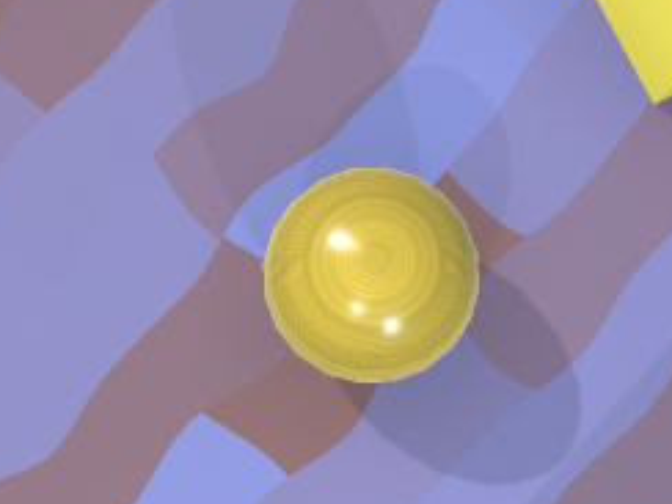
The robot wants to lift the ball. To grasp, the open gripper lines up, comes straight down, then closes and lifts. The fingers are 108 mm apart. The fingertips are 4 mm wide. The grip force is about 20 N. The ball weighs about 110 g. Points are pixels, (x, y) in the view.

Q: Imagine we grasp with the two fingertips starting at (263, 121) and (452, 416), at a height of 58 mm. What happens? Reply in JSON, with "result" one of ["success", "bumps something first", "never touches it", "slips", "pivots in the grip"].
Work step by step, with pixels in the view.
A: Way in: clear.
The fingers overlap it by 13 mm from their tips.
They meet a corner or a slope.
That's too steep for friction to hold.
Answer: {"result": "slips"}
